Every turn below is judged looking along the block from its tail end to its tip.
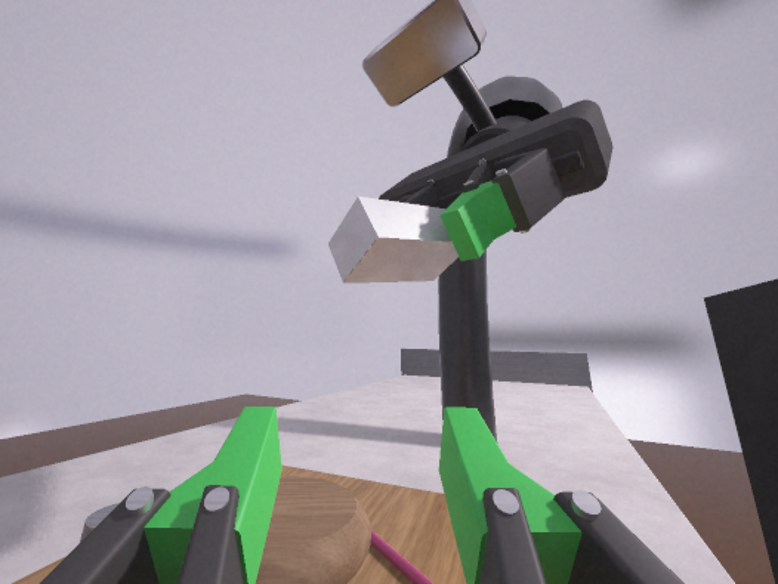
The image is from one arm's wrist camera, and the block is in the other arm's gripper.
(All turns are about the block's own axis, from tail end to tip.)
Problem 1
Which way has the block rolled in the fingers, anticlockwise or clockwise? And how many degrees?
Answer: Clockwise, 28°

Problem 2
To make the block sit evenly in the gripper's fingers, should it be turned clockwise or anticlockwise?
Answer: Anticlockwise
